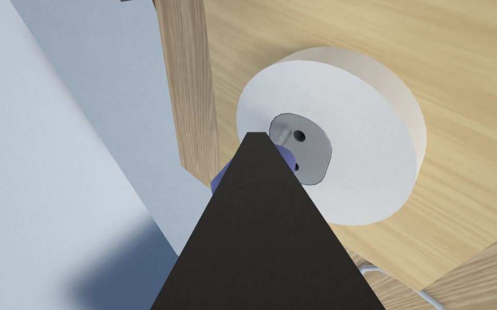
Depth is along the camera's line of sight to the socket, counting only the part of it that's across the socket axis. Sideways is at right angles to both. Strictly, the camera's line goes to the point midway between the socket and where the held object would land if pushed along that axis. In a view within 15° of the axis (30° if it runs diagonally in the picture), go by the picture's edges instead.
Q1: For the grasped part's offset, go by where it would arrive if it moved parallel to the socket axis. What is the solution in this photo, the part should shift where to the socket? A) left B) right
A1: B

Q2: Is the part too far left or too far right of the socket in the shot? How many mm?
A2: Left, 5 mm

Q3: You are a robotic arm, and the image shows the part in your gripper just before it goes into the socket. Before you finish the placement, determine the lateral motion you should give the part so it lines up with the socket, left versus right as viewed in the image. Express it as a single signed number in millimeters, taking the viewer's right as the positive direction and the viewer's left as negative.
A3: +5 mm

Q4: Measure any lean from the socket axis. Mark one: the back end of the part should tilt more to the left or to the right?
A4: left

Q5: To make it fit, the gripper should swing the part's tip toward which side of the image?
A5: Right

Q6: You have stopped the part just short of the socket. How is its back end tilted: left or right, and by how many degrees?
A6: Right, 8°
